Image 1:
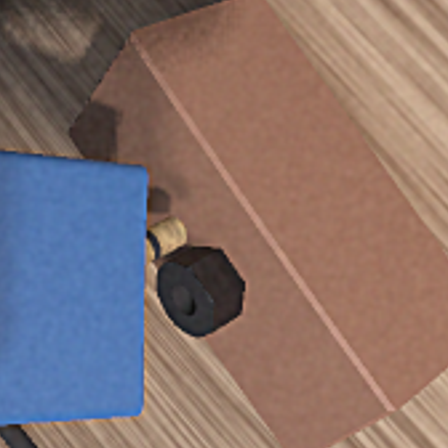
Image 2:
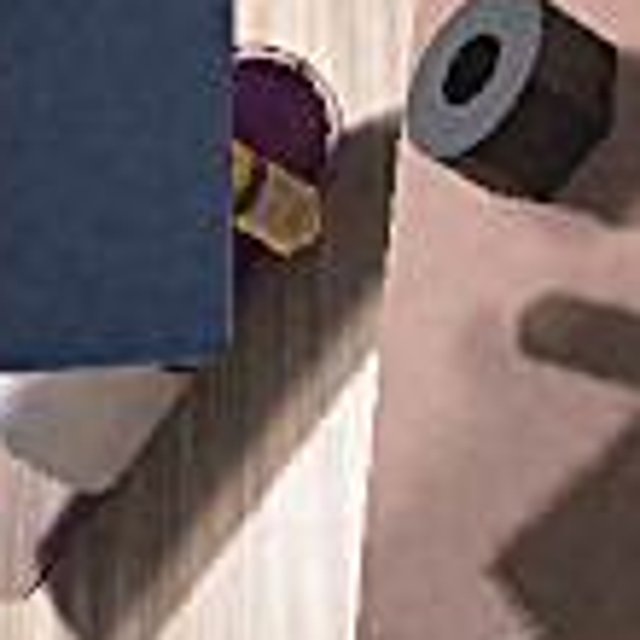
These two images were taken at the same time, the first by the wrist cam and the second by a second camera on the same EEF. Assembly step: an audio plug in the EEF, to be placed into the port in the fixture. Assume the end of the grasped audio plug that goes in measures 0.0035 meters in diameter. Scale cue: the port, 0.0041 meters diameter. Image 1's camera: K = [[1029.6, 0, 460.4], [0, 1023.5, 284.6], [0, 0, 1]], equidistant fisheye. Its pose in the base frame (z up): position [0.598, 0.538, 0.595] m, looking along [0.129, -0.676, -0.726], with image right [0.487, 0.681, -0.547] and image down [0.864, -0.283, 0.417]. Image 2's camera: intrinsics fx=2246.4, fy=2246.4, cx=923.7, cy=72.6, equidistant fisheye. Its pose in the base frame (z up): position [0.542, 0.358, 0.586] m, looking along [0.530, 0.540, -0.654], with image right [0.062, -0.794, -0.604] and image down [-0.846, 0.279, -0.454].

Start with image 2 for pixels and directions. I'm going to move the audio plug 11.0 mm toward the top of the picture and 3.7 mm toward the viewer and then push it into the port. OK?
No. Tilt the audio plug's back end 2.3 degrees away from the viewer, pivoting on its tip. Then make that move, and slide it straight in.
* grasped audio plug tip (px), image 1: [179, 228]
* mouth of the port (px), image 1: [184, 300]
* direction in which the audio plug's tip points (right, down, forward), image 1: [0.58, -0.44, 0.69]
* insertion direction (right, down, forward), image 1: [0.55, -0.42, 0.73]
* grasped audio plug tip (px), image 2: [305, 225]
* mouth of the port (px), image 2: [471, 69]
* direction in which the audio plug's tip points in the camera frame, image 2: [0.56, 0.47, 0.68]
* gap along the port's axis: 1.7 mm
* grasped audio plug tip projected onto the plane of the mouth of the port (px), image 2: [330, 239]
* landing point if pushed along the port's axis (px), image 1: [190, 222]
